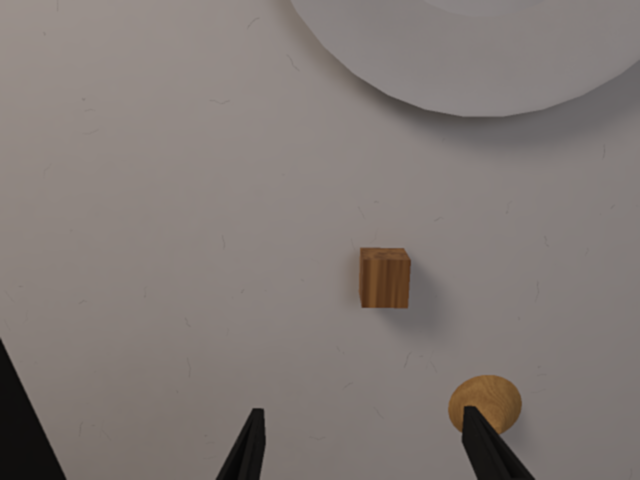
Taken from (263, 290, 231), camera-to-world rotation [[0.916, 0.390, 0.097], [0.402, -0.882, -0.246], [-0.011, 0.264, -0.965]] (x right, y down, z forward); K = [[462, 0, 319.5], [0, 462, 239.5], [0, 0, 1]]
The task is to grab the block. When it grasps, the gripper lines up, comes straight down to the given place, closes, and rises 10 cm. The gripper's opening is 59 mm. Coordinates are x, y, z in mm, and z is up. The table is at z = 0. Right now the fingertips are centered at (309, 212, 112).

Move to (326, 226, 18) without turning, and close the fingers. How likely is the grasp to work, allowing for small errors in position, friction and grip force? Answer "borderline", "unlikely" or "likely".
likely

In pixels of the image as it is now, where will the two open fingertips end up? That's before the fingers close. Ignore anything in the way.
(331, 290) and (451, 288)
